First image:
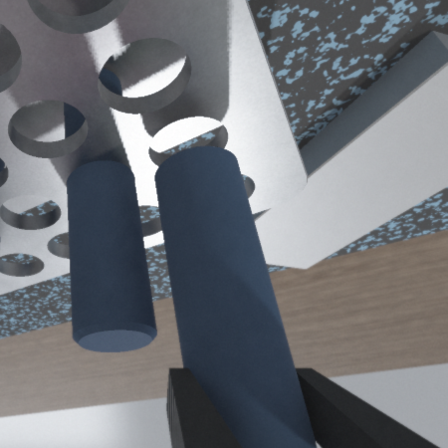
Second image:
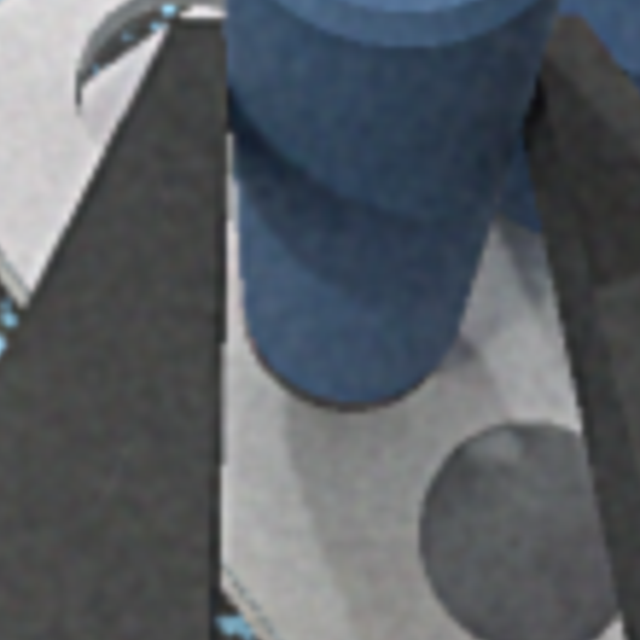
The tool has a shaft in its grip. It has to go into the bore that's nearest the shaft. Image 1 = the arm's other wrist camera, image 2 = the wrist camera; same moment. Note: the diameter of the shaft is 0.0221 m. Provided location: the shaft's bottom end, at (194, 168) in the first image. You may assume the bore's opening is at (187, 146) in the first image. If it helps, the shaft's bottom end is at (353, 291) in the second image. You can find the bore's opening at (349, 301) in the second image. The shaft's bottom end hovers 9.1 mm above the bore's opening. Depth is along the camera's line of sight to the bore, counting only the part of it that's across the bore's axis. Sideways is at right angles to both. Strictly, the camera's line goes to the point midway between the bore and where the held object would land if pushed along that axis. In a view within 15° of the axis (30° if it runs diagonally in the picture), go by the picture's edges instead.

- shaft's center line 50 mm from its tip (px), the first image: (232, 350)
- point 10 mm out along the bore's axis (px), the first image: (194, 172)
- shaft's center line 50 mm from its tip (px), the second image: (372, 126)
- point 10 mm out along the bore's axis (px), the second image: (352, 280)
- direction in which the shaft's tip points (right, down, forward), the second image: [0.00, 0.44, 0.90]
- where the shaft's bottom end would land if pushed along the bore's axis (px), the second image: (350, 310)
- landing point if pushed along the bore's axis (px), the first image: (188, 143)
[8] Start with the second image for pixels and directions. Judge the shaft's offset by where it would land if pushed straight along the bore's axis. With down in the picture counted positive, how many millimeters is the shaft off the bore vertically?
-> 0.9 mm
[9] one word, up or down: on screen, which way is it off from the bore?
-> down
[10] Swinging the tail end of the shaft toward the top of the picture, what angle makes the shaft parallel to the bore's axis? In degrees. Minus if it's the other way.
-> -3.1
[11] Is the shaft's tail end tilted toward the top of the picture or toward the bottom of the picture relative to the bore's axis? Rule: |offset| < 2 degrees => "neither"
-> up
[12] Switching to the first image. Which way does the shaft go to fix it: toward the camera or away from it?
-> Away from the camera, 0.8 mm.
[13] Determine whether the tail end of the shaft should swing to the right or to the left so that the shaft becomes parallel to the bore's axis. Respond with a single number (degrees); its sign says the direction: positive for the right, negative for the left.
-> 1.2
